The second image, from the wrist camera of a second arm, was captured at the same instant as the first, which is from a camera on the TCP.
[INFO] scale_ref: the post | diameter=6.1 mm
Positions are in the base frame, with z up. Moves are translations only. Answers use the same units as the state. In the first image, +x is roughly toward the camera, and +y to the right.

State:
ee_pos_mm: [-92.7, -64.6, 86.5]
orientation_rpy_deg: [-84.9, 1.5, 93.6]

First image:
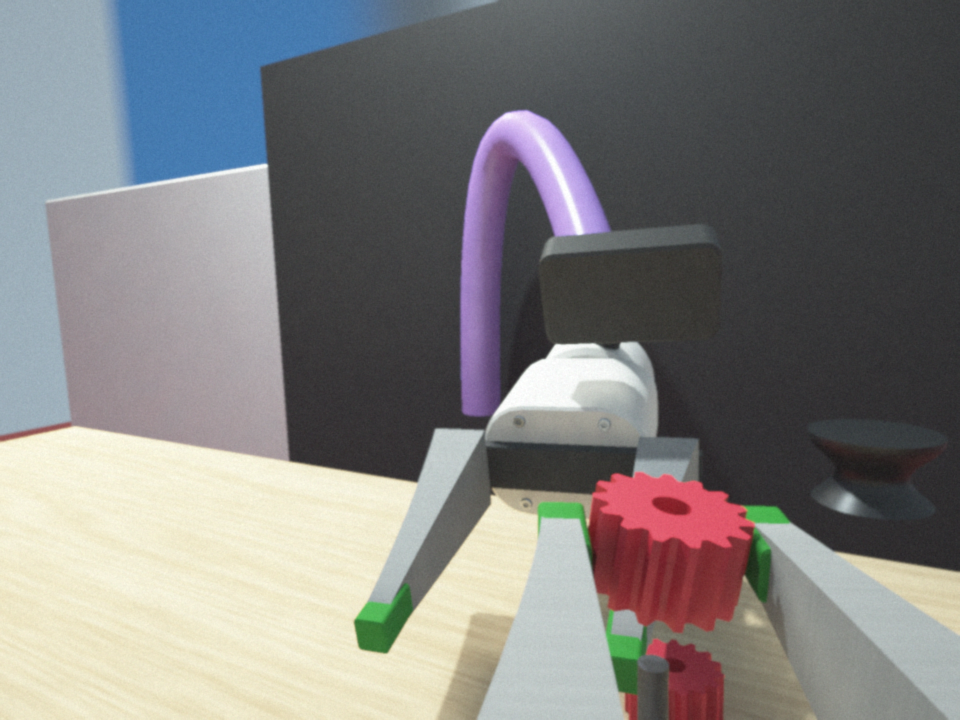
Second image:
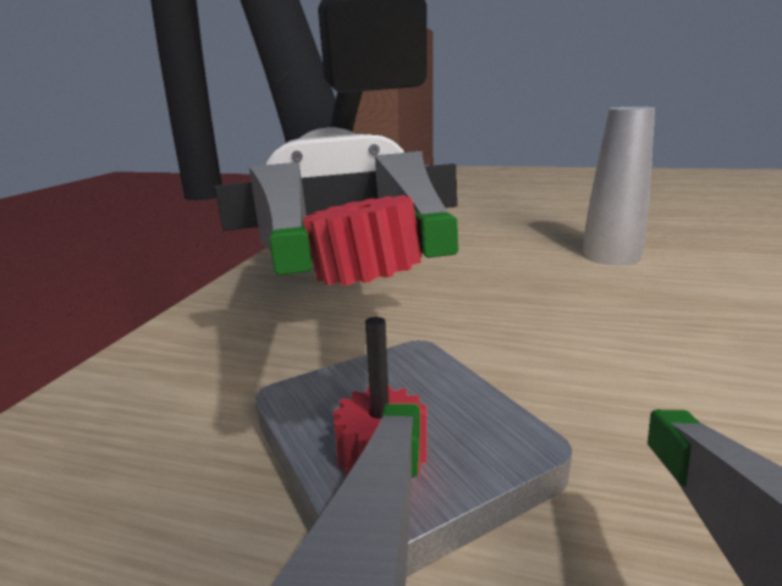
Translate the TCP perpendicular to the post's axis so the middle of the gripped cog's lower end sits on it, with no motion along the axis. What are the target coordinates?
[-92.1, -65.5, 86.5]
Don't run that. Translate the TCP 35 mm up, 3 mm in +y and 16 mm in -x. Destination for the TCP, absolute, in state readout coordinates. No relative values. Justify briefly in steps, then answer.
Now at [-92.7, -64.6, 86.5]
Move by [-16.0, 3.0, 35.0]
x: -92.7 - 16.0 = -108.7
y: -64.6 + 3.0 = -61.6
z: 86.5 + 35.0 = 121.5
=> [-108.7, -61.6, 121.5]
